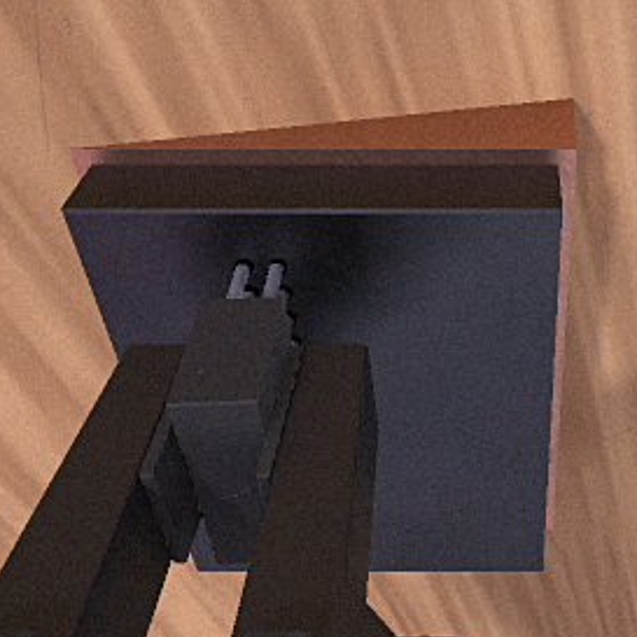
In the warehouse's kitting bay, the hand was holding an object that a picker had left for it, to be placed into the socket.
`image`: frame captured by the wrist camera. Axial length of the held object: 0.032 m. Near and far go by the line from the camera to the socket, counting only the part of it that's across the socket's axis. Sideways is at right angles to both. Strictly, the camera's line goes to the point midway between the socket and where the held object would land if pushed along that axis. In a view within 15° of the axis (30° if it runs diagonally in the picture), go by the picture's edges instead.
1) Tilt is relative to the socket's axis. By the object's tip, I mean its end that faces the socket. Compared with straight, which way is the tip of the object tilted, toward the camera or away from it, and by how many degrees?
Away from the camera, 3°
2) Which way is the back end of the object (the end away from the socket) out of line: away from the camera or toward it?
Toward it
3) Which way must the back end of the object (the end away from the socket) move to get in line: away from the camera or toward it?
Away from the camera
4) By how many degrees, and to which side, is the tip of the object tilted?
2° to the left
